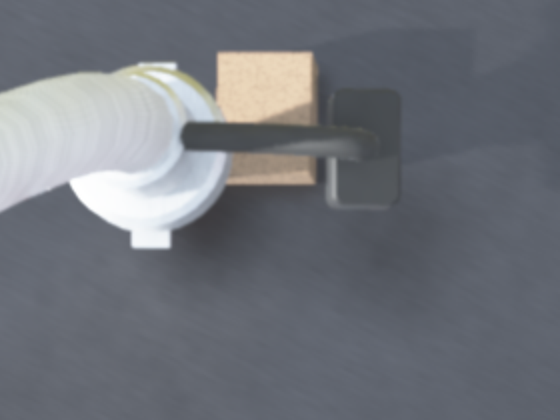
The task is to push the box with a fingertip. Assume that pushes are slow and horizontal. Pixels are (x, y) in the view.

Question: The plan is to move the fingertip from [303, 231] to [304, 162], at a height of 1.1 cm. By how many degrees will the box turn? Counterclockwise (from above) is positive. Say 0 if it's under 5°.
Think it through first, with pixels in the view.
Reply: In the view, it goes mostly up.
The center of mass is at [267, 119].
The push's line passes right of the center of mass.
Pushing up, right of the center of mass, turns it counterclockwise.
Answer: 9
